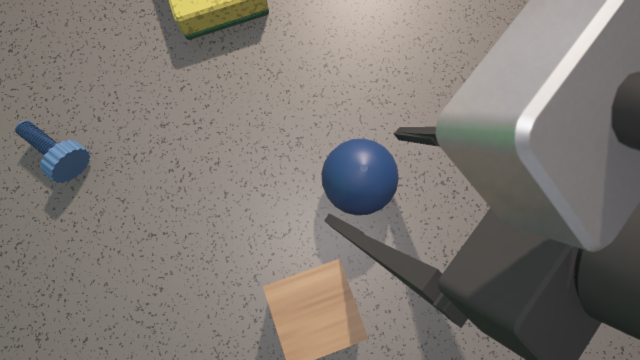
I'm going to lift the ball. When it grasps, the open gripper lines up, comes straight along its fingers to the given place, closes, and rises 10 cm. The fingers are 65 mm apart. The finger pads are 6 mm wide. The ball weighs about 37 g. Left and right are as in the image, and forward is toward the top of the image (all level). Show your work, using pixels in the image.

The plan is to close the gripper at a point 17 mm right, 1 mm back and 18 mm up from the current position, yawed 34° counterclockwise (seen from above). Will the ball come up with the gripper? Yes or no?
Open fingertips: [394, 226] and [398, 117]
Their height above the table: 50 mm
Way in: clear.
Between the pads: nothing. They close 7 mm short of it.
Answer: No
